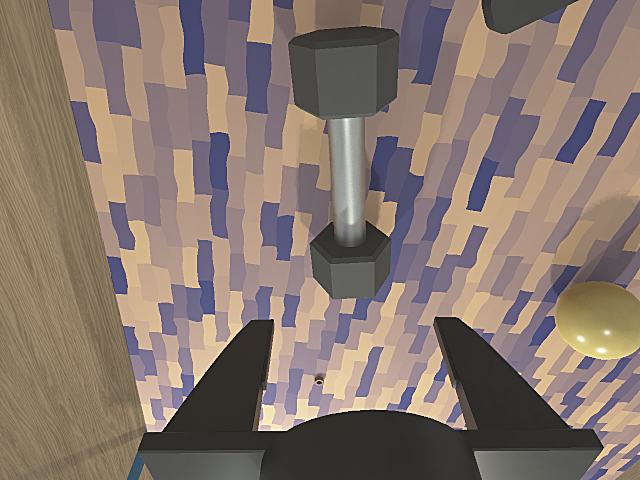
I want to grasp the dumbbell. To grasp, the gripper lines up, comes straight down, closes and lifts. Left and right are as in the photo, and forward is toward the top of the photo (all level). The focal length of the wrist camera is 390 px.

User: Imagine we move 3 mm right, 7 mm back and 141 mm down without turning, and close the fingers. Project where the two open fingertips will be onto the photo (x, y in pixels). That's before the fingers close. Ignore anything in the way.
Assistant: (299, 181) and (389, 179)

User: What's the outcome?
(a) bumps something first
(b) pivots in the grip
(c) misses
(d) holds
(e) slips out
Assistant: d

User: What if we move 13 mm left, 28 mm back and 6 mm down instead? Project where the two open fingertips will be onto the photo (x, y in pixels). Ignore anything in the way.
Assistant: (252, 355) and (392, 353)

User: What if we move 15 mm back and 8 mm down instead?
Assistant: (278, 333) and (423, 331)
